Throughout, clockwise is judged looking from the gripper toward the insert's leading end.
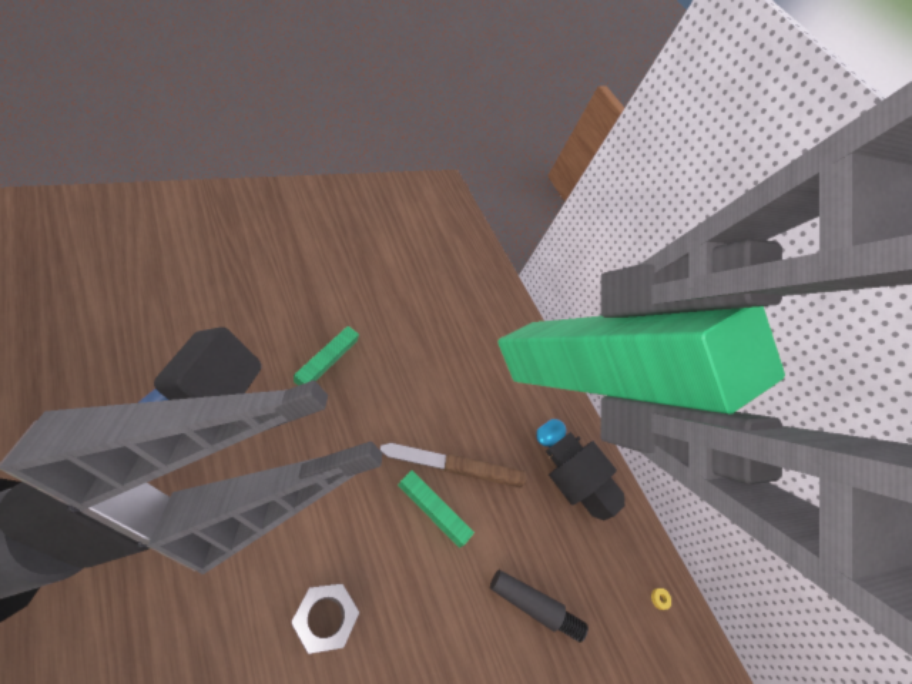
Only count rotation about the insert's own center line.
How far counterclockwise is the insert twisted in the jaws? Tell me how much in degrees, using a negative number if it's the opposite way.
24.3

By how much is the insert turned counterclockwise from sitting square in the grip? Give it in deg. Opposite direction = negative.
24.3

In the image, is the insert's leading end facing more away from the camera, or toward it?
Away
